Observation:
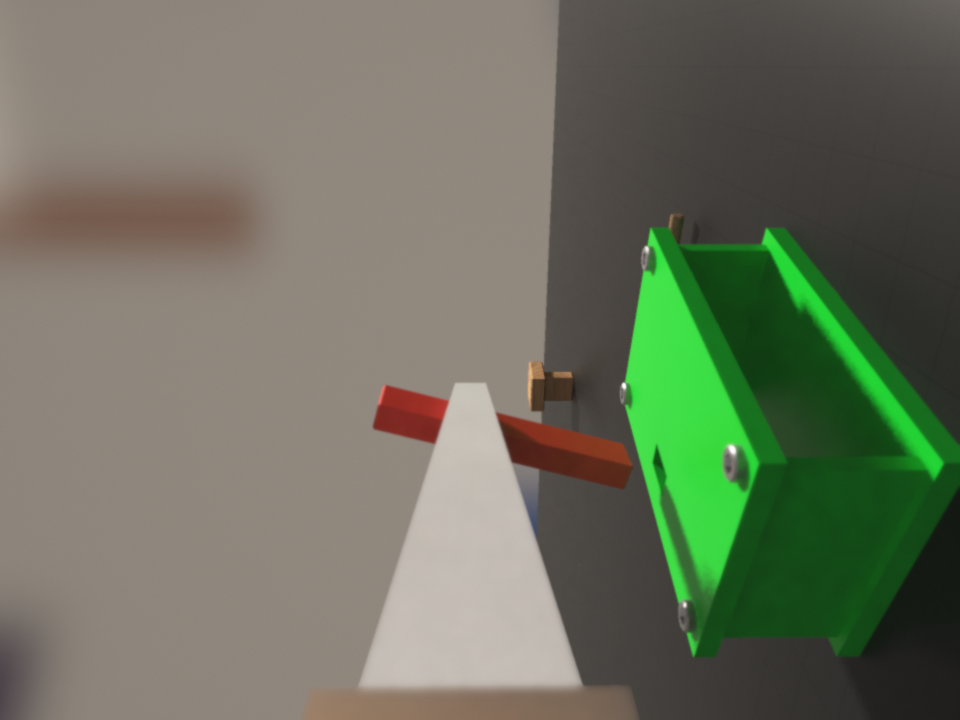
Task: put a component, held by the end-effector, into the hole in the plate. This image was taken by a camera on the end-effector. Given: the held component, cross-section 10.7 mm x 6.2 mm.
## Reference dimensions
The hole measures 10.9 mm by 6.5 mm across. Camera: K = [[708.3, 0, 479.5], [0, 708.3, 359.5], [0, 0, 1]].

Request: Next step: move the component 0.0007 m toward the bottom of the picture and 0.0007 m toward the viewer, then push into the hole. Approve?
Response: Not yet. Tilt the component's tail end 13.3 deg toward the bottom of the picture and 7.9 deg away from the viewer, pivoting on its tip. Turn it 15.5 deg clockwise, as seen from its tail end. Then make that move, and slide it straight in.
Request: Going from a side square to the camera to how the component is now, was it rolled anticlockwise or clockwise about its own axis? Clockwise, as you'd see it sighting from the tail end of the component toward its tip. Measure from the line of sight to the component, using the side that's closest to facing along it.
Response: Clockwise
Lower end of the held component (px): [624, 466]
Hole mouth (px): [659, 469]
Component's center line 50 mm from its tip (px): [415, 415]
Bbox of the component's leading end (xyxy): [616, 446, 633, 487]
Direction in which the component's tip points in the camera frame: [0.96, 0.25, 0.11]
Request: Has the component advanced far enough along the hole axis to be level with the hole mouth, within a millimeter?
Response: No
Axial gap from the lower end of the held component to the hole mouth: 0.0078 m
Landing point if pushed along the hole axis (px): [658, 466]
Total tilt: 15.4 deg
